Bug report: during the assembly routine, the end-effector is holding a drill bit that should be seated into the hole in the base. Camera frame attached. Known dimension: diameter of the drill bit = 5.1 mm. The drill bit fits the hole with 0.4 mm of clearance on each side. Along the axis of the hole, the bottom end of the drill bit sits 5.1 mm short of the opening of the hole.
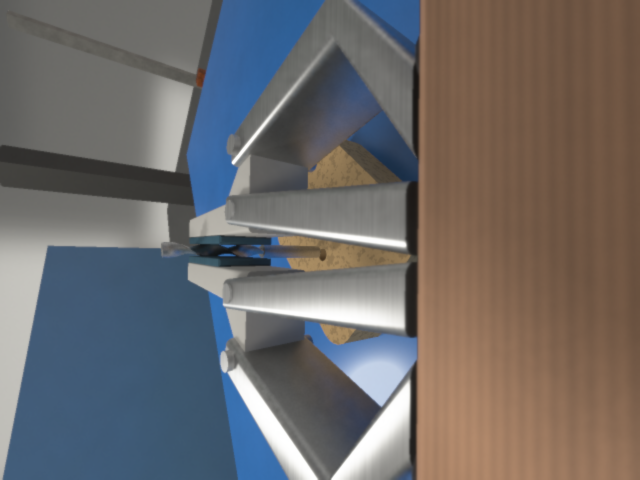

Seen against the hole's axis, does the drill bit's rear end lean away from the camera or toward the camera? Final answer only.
Toward

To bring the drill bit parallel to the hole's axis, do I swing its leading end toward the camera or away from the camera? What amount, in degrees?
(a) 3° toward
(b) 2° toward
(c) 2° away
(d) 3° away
a

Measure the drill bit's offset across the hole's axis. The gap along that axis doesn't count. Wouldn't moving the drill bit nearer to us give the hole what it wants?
No

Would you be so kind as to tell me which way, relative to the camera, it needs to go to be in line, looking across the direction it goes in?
Away from the camera
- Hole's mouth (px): (322, 254)
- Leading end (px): (317, 252)
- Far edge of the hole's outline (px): (318, 254)
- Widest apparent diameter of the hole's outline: 13 px
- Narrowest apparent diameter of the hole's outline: 7 px
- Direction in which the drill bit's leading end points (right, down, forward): [0.78, 0.04, 0.62]
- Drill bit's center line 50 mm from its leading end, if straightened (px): (197, 249)
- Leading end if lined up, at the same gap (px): (313, 254)
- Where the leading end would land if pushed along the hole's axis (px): (327, 252)
